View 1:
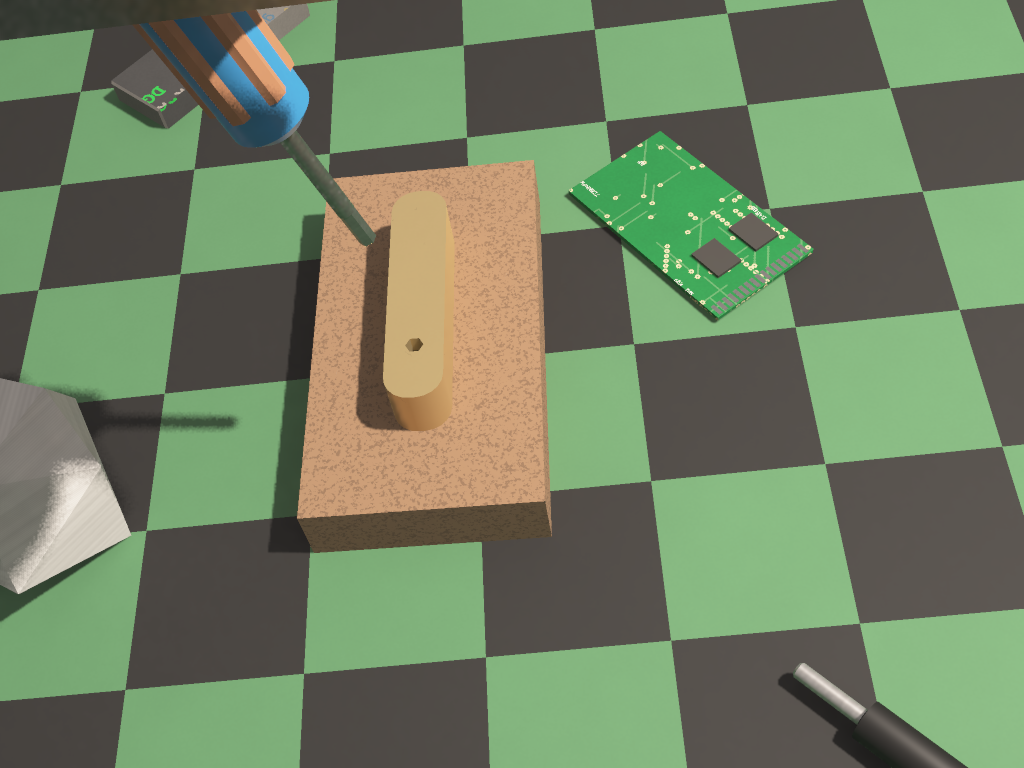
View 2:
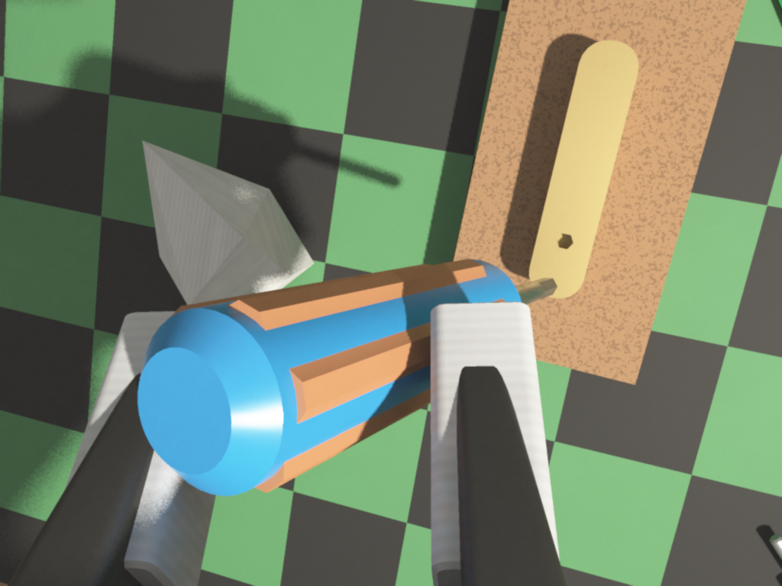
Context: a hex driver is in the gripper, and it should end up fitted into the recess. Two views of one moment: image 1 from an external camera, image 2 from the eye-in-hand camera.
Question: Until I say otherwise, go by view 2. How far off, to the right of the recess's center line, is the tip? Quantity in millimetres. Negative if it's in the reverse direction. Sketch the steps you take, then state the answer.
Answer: Tip at (548, 286), recess at (564, 241)
Gap along the axis ≈ 44.3 mm
Pushed straight in, it lands at (552, 256)
Its miss has a component of 11.3 px to the left
Scale that way ≈ 3.82 px/mm
Offset = 11.3 / 3.82 = 3.0 mm
=> -3.0

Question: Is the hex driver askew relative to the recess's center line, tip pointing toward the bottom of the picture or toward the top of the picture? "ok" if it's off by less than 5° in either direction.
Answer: ok

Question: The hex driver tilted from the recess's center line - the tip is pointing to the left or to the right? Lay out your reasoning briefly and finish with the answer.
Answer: Tip at (548, 286)
50 mm back along its center line: (445, 321)
If it were straight, that would be at (539, 348)
The difference has a component of 96.0 px to the left
At about 6.83 px/mm, that's 96.0 / 6.83 = 14.1 mm
Its back end leans asin(14.1 / 50) = 16° that way, so its tip points to the right
=> right

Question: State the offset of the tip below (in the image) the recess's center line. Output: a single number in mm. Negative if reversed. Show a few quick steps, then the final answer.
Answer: Tip at (548, 286), recess at (564, 241)
Gap along the axis ≈ 44.3 mm
Pushed straight in, it lands at (552, 256)
Its miss has a component of 15.8 px toward the bottom of the picture
Scale that way ≈ 3.69 px/mm
Offset = 15.8 / 3.69 = 4.3 mm
=> +4.3

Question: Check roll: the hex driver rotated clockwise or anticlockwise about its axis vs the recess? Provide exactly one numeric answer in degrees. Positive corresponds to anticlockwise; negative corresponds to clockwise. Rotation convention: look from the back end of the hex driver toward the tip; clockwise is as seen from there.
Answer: +14
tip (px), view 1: (368, 240)
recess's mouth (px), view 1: (414, 344)
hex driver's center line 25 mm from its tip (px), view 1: (310, 164)
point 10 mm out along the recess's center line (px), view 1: (407, 319)
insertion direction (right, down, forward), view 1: [0.11, 0.58, 0.81]
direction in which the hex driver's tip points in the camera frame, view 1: [0.39, 0.53, 0.75]
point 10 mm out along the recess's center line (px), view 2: (564, 246)
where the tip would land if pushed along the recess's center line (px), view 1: (405, 361)
